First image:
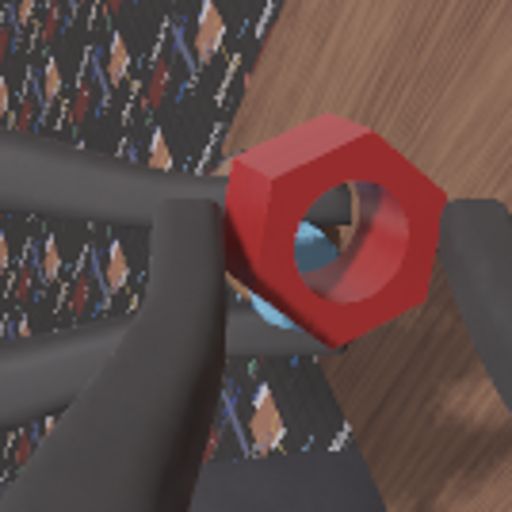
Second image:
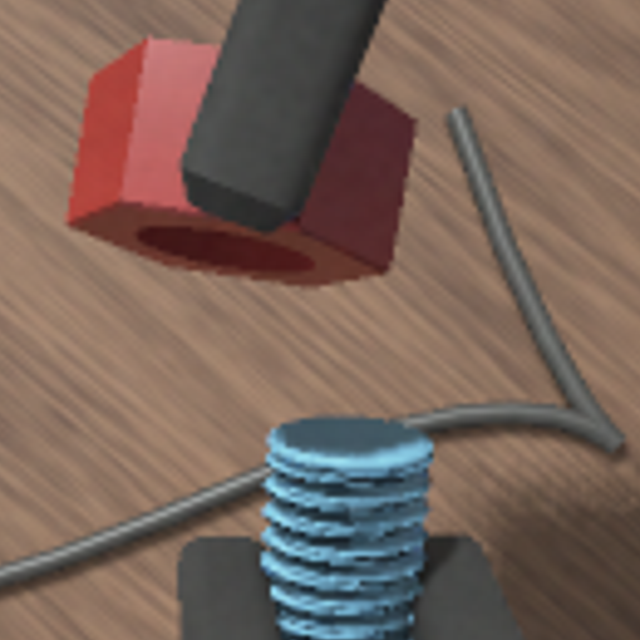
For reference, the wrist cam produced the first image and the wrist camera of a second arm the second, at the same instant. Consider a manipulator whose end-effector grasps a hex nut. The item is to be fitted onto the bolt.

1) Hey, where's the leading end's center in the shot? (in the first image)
[307, 216]
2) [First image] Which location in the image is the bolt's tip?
[298, 282]
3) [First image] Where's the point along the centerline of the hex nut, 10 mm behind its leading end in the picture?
[351, 242]
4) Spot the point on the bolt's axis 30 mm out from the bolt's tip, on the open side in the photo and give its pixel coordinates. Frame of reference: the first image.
[328, 338]
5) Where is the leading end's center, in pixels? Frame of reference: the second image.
[224, 250]
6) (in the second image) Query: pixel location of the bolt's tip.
[350, 436]
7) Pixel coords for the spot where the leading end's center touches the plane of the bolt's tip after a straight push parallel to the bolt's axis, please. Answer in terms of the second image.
[219, 434]
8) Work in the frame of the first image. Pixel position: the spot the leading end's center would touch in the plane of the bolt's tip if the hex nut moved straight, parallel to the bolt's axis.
[296, 203]
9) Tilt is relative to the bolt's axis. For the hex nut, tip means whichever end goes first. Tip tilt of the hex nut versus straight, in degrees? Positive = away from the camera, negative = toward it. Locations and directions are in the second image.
-20°
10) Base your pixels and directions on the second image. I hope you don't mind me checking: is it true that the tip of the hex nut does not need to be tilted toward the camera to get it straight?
Yes
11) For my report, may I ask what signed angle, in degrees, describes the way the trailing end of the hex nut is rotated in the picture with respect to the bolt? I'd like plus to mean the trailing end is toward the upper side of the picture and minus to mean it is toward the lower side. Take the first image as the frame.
-8°
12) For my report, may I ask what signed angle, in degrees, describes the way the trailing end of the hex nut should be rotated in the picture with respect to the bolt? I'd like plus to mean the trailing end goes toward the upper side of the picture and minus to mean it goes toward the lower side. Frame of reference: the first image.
+8°
